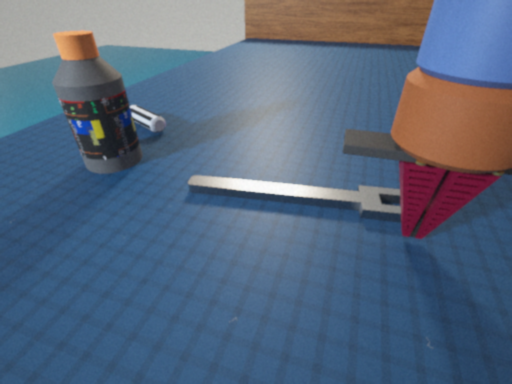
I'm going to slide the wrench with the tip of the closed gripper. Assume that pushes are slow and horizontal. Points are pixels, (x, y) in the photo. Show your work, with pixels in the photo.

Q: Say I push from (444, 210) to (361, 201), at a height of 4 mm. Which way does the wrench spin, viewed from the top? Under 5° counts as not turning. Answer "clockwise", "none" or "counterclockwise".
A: Center of mass: (301, 194)
The line of the push goes through the center of mass.
That leaves almost no lever to turn it.
Answer: none
